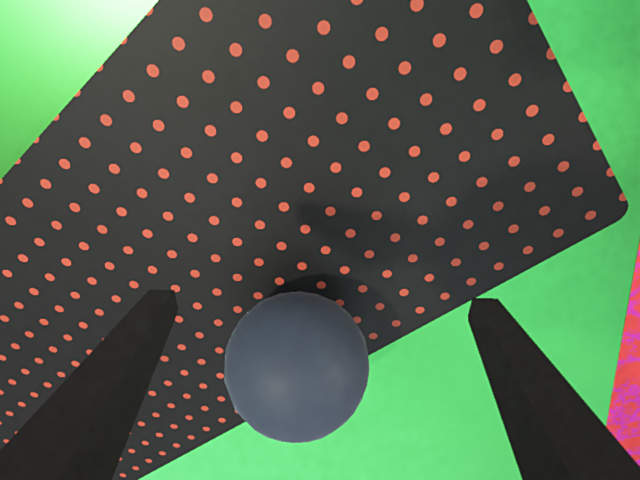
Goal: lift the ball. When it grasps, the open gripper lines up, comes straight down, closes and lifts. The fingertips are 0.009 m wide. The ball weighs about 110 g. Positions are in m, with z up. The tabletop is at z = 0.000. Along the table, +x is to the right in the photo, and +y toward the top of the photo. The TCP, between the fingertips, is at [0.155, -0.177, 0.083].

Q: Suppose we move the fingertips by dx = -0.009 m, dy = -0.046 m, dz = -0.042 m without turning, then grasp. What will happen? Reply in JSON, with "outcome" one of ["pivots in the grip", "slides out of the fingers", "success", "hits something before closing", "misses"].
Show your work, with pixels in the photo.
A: Open fingertips: [204, 318] and [403, 324]
Their height above the table: 0.041 m
Way in: clear.
The fingers overlap it by 0.015 m from their tips.
They meet a corner or a slope.
That's too steep for friction to hold.
Answer: {"outcome": "slides out of the fingers"}
